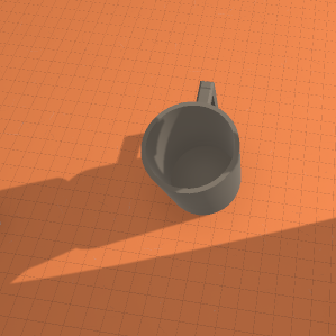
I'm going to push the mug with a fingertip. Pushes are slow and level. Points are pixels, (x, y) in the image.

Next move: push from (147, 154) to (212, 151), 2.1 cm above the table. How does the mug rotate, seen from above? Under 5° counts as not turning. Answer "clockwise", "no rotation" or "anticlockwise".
clockwise
